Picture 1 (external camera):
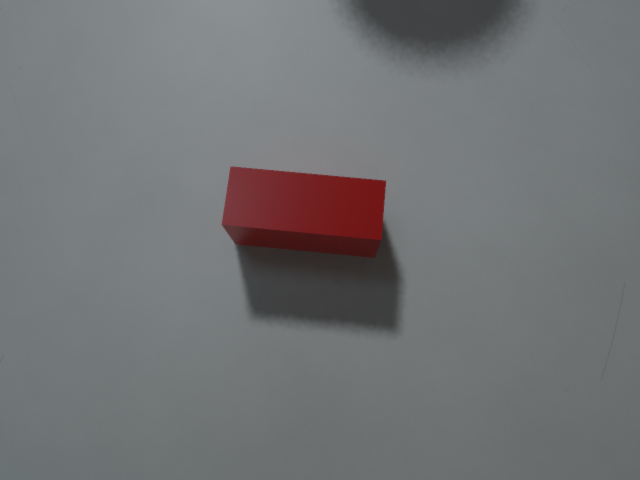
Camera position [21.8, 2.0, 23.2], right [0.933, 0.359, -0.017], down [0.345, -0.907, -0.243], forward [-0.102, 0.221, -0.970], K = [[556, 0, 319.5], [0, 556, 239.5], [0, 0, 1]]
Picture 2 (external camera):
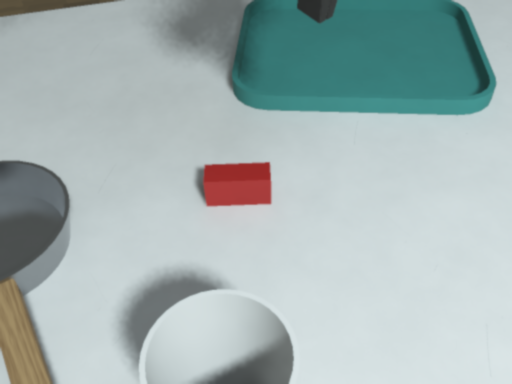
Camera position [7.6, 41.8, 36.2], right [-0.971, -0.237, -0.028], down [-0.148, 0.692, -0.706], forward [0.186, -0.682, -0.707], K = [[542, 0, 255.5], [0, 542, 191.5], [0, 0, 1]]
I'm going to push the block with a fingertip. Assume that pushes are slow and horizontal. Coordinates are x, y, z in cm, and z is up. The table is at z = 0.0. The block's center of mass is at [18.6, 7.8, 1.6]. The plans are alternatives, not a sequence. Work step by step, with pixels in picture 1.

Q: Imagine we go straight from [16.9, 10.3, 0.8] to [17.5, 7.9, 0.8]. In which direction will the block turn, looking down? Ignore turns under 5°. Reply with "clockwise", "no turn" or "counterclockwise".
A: Center of mass: [306, 214]
Path: [291, 153] to [284, 209]
Looking along the push, its line passes 1.0 cm right of the center of mass.
Pushing on the right turns it counterclockwise.
Answer: counterclockwise

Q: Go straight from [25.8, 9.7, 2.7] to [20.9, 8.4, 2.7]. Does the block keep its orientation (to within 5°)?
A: Center of mass: [306, 214]
Path: [501, 224] to [367, 211]
The line of the push goes through the center of mass.
That leaves almost no lever to turn it.
Answer: Yes.

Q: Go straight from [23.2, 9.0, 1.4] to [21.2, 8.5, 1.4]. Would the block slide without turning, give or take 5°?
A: Center of mass: [306, 214]
Path: [425, 227] to [372, 221]
The line of the push goes through the center of mass.
That leaves almost no lever to turn it.
Answer: Yes
